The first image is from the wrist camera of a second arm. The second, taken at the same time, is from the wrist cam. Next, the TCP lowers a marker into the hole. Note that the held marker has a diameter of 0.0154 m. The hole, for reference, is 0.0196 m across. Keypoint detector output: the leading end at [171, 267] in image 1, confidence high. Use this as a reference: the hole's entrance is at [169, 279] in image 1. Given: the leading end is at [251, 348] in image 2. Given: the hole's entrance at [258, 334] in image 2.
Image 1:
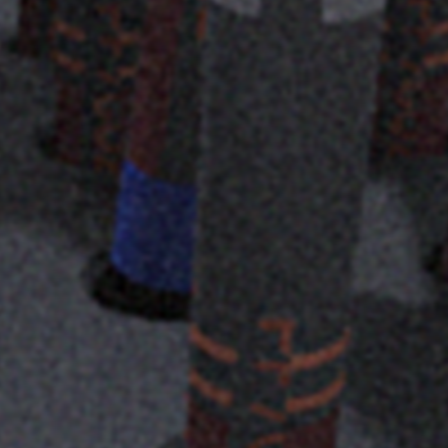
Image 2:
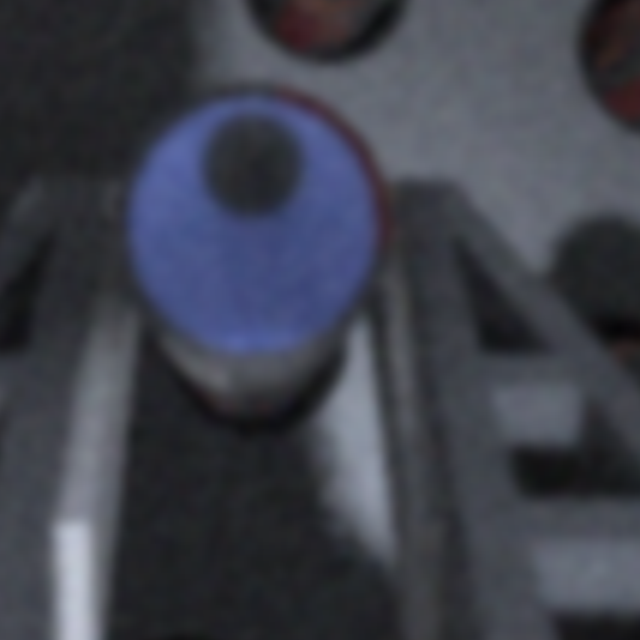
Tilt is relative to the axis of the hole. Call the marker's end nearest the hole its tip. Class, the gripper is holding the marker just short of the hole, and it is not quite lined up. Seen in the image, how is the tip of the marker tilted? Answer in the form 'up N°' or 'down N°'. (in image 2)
down 2°

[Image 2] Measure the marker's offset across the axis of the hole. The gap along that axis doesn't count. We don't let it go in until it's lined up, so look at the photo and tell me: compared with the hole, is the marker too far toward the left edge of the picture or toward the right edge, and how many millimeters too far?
Toward the left edge, 0.9 mm

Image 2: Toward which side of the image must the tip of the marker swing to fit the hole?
Left

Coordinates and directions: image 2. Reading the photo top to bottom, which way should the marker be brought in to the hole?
Toward the top

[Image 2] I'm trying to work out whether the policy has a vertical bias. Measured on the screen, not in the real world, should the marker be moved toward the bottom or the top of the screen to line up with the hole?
Top

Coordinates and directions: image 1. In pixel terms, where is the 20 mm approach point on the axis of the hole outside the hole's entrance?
[175, 130]

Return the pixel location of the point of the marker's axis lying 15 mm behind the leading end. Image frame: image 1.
[188, 158]

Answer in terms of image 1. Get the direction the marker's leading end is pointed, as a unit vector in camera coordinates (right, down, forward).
[-0.14, 0.84, 0.52]

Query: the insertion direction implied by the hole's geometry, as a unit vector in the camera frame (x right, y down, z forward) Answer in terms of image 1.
[-0.04, 0.85, 0.52]

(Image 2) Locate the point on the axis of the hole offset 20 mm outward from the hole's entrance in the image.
[275, 331]

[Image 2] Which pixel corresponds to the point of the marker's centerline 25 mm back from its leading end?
[251, 335]

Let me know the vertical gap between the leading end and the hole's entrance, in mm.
0.8 mm

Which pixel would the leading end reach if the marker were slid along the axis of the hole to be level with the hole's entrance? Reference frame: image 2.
[250, 348]

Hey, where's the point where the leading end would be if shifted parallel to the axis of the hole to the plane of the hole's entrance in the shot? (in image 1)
[171, 273]

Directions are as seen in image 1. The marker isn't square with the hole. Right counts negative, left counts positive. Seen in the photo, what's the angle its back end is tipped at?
-6°

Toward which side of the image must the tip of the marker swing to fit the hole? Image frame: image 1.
Right
